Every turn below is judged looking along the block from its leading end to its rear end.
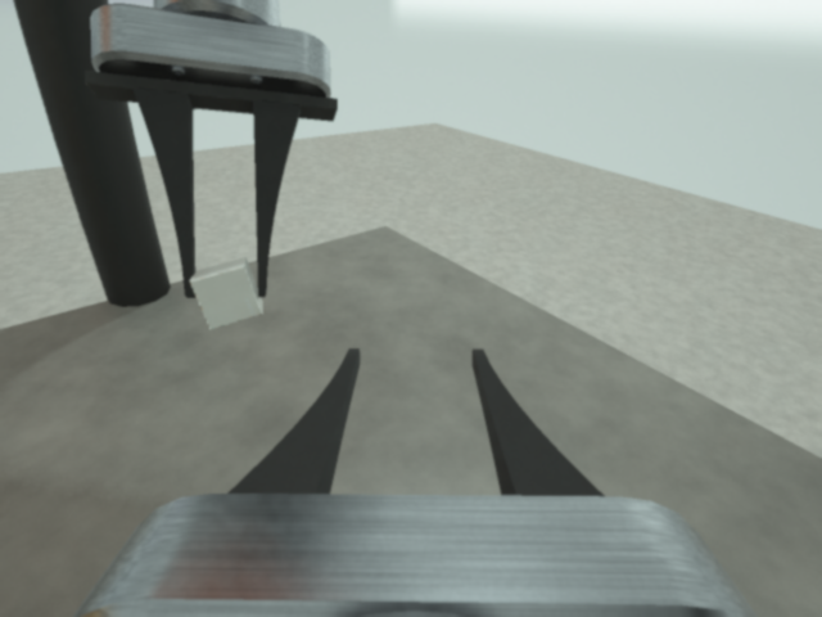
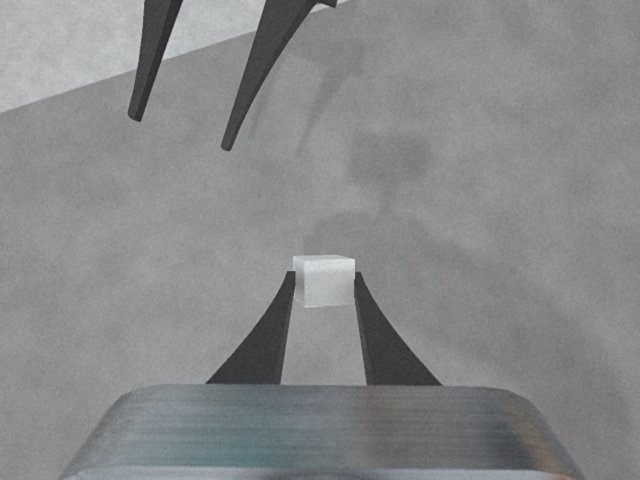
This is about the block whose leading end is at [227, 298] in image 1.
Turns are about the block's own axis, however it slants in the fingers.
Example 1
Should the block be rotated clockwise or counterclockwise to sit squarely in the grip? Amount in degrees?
clockwise, 17°
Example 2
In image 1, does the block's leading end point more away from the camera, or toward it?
toward
